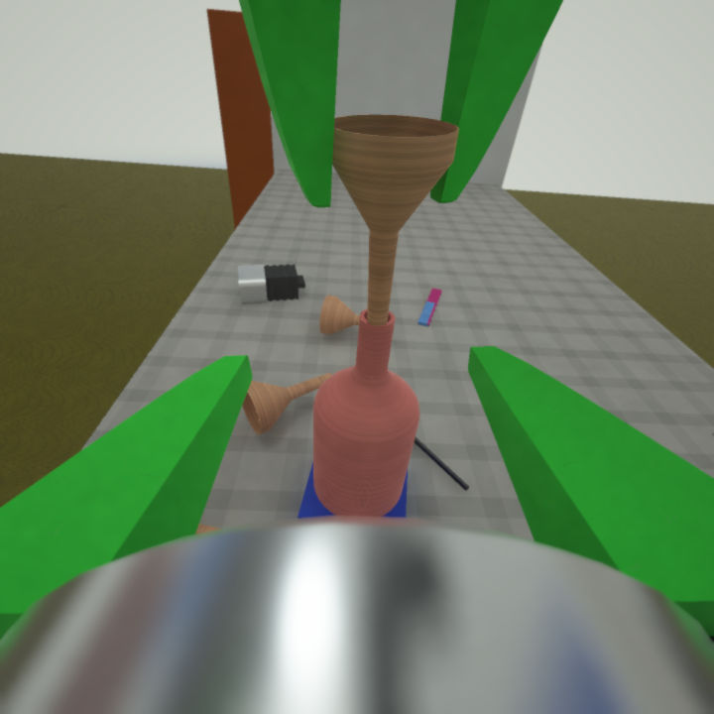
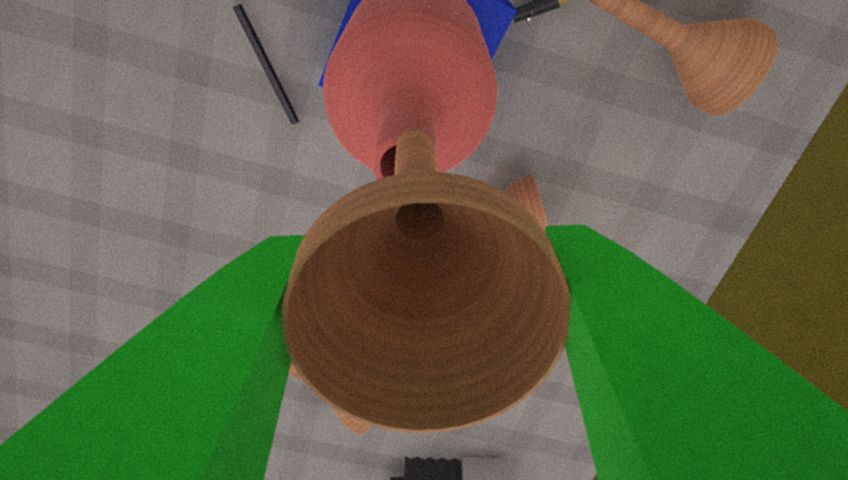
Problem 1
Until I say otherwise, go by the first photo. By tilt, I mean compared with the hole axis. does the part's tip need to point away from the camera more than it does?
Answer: no
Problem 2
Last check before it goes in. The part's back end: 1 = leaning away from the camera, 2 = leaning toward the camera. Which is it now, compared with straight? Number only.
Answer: 2
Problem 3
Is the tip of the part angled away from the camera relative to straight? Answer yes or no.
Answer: yes
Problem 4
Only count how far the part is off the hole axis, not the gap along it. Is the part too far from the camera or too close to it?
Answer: Too close to the camera, by 8.2 mm.
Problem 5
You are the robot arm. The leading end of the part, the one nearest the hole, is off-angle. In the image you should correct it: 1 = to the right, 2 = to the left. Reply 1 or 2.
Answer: 2
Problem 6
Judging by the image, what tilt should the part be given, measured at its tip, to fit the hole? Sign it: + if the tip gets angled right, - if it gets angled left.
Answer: -2°
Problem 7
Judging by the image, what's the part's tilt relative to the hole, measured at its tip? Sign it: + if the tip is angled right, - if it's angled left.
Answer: 2°
